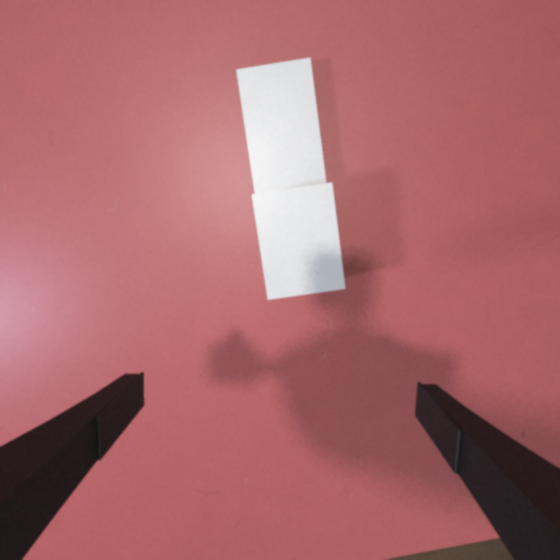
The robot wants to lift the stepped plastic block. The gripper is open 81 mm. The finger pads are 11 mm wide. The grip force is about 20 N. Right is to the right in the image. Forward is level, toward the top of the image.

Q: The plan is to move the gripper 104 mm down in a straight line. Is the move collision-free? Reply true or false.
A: true
